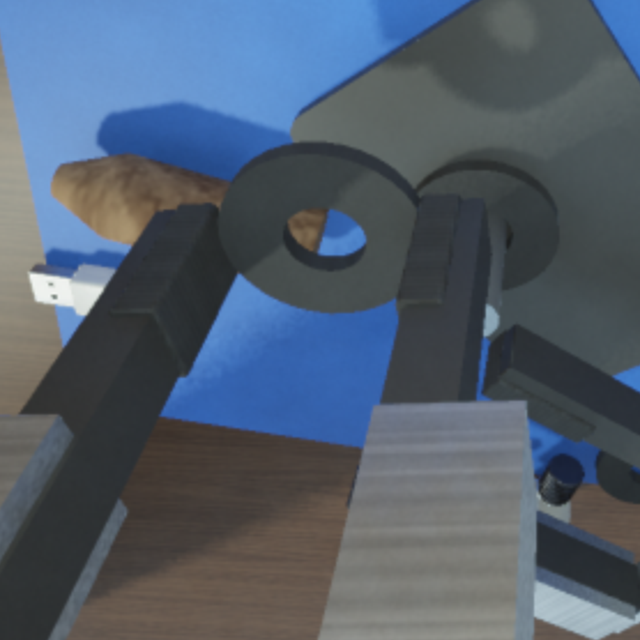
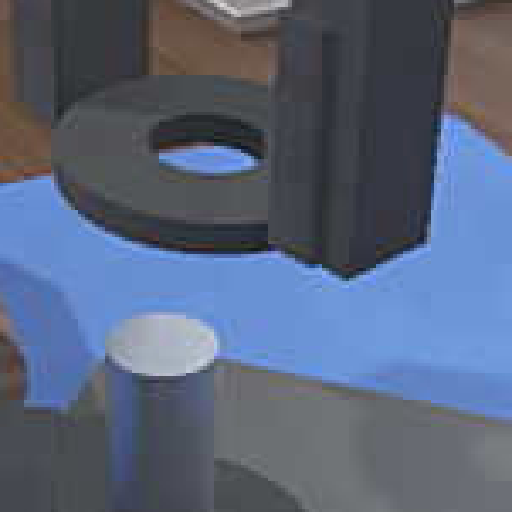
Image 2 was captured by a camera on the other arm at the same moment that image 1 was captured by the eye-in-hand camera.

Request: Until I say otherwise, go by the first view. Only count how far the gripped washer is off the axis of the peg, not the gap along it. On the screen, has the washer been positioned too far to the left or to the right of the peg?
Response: It has been positioned too far to the left.
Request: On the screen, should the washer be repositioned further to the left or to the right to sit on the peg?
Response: It should be repositioned further to the right.
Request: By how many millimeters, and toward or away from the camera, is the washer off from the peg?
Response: 20 mm toward the camera.
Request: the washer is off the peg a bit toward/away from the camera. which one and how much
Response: toward, 20 mm
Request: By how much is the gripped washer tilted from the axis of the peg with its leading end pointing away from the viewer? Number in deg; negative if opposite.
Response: 1
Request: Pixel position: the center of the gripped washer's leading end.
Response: (329, 225)
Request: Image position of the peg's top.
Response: (471, 319)
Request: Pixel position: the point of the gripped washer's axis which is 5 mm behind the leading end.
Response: (325, 240)
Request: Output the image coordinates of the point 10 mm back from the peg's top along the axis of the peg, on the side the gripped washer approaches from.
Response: (467, 350)
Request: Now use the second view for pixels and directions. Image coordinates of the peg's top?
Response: (162, 344)
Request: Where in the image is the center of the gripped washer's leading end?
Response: (205, 173)
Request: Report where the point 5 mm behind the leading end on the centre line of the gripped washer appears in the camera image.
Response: (208, 142)
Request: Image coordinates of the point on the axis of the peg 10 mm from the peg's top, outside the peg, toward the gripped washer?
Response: (163, 271)
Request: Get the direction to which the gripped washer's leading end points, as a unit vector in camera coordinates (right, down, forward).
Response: [-0.05, 0.73, 0.68]
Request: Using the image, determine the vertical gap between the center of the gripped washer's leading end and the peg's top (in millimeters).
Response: 1 mm
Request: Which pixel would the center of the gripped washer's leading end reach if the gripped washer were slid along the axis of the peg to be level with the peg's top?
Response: (205, 182)
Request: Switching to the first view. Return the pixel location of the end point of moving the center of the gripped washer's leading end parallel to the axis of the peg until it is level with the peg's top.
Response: (330, 221)
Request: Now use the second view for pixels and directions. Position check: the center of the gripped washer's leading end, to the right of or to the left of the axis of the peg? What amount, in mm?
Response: right, 5 mm
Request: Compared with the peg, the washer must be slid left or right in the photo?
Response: Left
